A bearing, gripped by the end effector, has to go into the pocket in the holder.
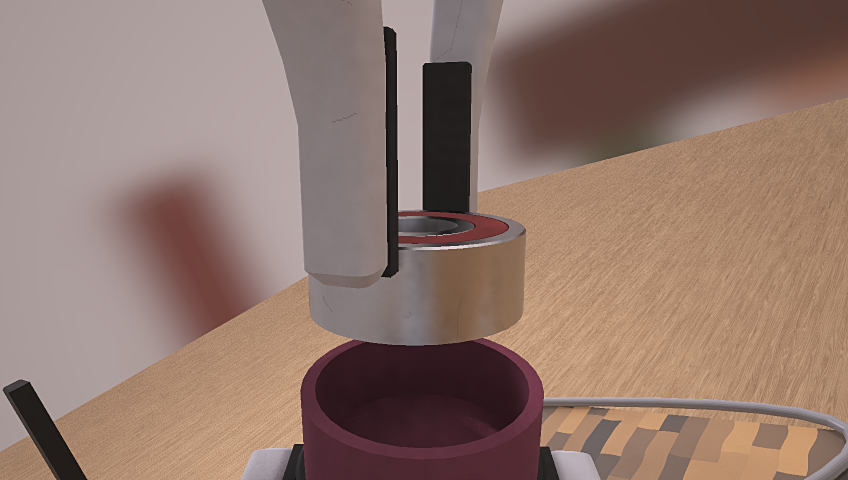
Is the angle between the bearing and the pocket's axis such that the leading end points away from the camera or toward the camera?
Toward
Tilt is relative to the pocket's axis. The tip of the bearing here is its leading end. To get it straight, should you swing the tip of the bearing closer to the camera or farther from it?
farther
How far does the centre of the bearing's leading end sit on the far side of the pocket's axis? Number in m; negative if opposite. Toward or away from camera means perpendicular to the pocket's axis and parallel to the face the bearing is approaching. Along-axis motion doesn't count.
0.002
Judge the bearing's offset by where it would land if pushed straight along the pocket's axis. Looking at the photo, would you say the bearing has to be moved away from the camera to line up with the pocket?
No
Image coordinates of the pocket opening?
[422, 380]
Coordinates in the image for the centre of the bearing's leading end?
[416, 305]
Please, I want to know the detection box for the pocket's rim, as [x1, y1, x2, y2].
[315, 334, 529, 447]
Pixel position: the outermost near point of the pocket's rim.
[422, 447]
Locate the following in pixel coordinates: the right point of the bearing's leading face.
[521, 305]
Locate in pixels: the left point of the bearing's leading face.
[311, 305]
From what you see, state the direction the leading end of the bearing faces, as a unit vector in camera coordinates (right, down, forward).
[0.00, 0.98, 0.20]
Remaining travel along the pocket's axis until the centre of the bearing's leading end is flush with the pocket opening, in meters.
0.012 m
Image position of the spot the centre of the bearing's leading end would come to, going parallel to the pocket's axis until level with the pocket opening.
[416, 373]
